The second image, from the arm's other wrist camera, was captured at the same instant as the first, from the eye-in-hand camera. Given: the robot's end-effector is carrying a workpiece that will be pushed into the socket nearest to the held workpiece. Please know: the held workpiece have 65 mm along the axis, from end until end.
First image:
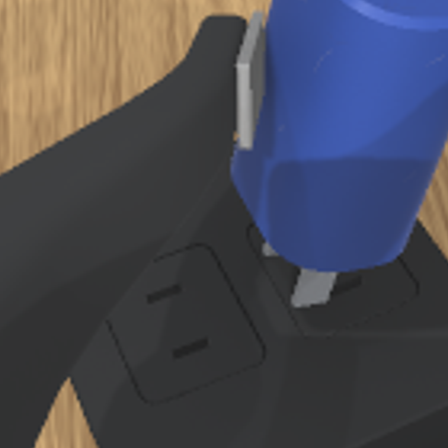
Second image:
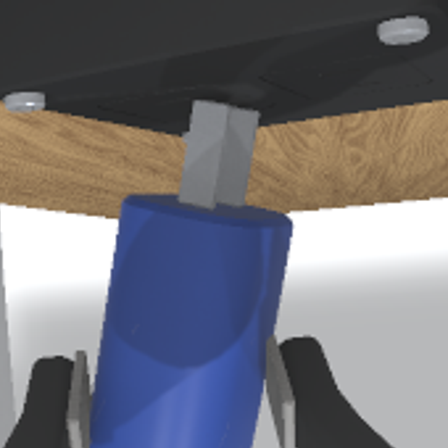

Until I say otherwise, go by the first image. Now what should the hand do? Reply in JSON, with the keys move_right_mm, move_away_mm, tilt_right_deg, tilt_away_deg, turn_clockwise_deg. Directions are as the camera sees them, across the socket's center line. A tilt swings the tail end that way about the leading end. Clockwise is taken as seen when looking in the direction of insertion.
{"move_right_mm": 6.7, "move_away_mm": 4.4, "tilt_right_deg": -14, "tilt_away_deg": -9, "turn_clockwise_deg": -2}
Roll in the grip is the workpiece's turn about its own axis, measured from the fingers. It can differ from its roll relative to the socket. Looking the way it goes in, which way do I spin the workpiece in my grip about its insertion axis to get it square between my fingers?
Clockwise
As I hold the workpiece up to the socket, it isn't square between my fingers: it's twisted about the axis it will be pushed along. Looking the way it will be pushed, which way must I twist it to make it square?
Clockwise
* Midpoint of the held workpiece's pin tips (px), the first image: (293, 277)
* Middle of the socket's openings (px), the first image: (330, 260)
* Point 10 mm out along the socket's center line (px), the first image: (330, 226)
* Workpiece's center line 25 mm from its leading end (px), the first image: (327, 172)
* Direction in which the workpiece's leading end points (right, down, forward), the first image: [-0.23, 0.82, 0.53]
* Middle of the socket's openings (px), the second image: (189, 105)
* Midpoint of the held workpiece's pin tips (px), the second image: (228, 105)
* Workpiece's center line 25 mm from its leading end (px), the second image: (204, 248)
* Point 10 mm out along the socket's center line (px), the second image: (194, 161)
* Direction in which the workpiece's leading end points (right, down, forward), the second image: [0.16, -0.98, -0.08]
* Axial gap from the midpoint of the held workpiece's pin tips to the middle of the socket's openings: 1.2 mm
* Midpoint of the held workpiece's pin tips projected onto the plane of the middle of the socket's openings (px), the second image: (227, 98)
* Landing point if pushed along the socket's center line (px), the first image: (293, 280)
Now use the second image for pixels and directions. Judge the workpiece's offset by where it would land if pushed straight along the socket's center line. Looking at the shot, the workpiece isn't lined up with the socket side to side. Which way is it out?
Right
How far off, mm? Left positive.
-6.7 mm
